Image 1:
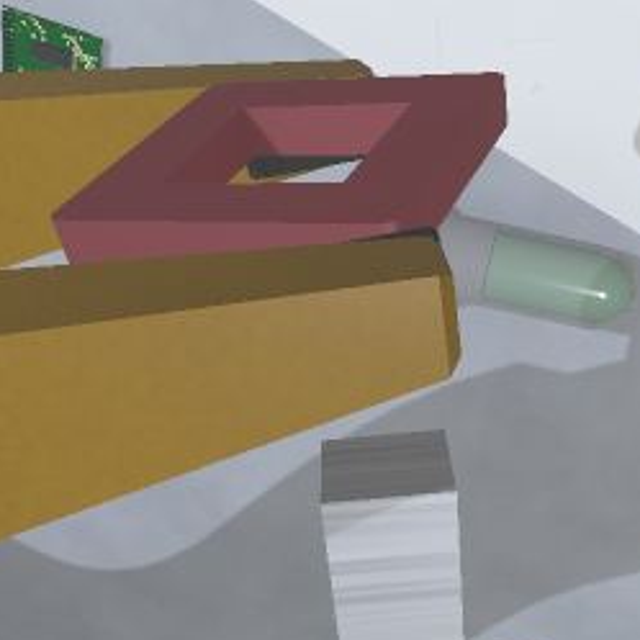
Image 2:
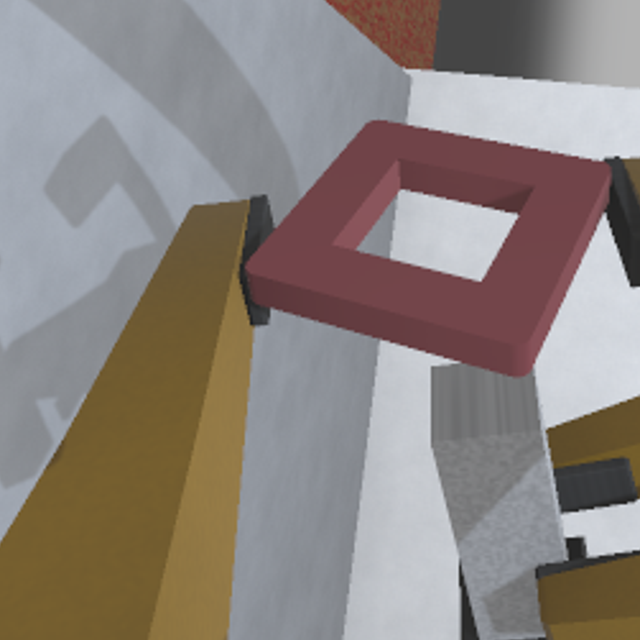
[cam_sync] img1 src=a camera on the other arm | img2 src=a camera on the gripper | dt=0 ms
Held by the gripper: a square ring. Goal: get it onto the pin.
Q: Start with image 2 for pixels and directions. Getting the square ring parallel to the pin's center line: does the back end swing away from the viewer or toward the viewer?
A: away

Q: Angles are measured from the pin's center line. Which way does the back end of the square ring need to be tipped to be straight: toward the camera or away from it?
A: The back end needs to be tipped away from the camera.

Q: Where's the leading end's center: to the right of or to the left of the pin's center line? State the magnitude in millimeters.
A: 1.4 mm left

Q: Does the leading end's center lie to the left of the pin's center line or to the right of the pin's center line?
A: left

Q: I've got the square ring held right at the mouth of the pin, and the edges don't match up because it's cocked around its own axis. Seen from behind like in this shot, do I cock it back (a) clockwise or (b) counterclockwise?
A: b

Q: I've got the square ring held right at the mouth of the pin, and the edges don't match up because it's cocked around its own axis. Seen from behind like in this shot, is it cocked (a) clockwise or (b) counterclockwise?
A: a

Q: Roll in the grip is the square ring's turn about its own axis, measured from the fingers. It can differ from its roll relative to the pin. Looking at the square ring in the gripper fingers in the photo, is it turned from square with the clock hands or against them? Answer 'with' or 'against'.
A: with

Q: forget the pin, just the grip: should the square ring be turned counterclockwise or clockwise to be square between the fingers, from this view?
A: counterclockwise

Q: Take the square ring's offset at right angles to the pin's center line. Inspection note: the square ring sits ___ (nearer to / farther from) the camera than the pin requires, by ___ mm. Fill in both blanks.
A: Nearer to, 5.1 mm

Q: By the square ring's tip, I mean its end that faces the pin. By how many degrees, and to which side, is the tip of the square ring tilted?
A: 6.8° to the left

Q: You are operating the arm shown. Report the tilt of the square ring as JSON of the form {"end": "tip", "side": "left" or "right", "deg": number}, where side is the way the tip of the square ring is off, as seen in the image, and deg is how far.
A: {"end": "tip", "side": "left", "deg": 6.8}

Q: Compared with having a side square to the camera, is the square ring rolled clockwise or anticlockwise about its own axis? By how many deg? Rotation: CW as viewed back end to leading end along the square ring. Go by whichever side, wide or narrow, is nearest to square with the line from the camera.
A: 25.3° clockwise

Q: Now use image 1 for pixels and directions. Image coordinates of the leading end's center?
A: x=299, y=193

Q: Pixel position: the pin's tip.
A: x=385, y=464

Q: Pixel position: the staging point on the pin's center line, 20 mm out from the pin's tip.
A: x=367, y=264

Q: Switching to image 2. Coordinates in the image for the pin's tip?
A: x=483, y=396

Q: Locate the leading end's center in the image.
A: x=438, y=246

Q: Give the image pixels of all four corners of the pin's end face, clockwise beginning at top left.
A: x=431, y=366, x=532, y=353, x=541, y=429, x=430, y=442

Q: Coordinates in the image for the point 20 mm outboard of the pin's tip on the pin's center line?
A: x=455, y=264

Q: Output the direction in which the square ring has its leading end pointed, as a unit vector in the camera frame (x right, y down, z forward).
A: [0.08, 0.84, 0.53]

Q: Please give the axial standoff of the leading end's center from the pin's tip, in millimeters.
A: 26.3

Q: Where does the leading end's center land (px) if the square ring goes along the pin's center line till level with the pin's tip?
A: x=477, y=429

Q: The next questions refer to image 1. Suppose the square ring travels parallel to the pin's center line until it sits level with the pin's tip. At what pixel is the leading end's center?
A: x=333, y=465
